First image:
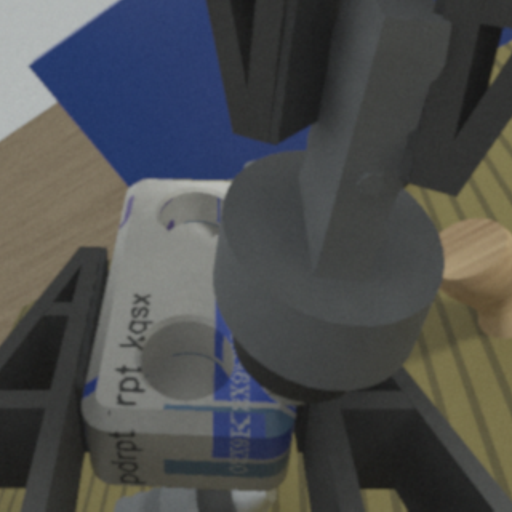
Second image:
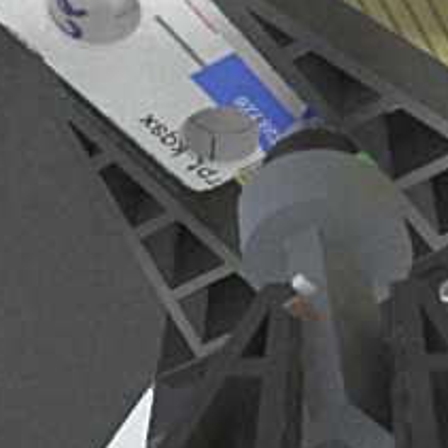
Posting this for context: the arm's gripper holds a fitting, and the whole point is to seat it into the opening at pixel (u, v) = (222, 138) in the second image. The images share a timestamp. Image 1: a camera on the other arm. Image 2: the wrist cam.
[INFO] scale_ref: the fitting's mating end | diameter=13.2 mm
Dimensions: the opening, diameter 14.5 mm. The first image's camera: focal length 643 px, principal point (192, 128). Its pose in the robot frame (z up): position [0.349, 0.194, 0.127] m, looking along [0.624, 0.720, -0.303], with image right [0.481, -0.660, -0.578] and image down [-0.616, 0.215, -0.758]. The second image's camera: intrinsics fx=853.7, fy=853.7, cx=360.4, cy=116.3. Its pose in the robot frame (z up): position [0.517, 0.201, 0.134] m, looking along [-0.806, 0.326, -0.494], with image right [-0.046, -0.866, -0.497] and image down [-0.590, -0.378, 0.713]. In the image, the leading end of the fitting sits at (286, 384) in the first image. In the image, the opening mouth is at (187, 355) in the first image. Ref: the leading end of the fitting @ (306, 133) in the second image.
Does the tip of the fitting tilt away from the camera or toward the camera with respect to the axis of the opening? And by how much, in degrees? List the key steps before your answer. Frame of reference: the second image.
If it were straight, the fitting would be seen about 44° from end-on
It's seen about 42° from end-on
Its back end leans 44 - 42 = 2° toward the camera, so its tip points away from the camera
Answer: Away, 2 deg
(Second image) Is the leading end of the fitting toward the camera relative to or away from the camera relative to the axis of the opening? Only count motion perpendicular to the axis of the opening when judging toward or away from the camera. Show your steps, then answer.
The second image: tip at (306, 133), opening at (222, 138)
The first image: tip at (286, 384), opening at (187, 355)
Let g be the gap along the axis, d the offset away from the second image's camera, and s the offset to the right in the second image
s ≈ 15.3 mm
In the second image it looks -1.7 mm out along the axis: 0.7 g + 0.71 d - 0.05 s = -1.7
In the first image it looks -4.1 mm out along the axis: 0.62 g - 0.61 d - 0.49 s = -4.1
Solving: g = 2.1 mm, d = -3.4 mm
Answer: Toward
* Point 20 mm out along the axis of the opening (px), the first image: (186, 258)
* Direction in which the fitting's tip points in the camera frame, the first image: [-0.09, 0.83, 0.55]
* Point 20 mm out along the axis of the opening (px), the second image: (217, 221)
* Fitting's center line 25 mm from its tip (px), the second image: (324, 235)
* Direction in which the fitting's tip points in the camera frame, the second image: [-0.17, -0.64, 0.75]
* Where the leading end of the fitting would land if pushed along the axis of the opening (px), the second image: (306, 125)
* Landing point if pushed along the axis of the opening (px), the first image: (285, 393)
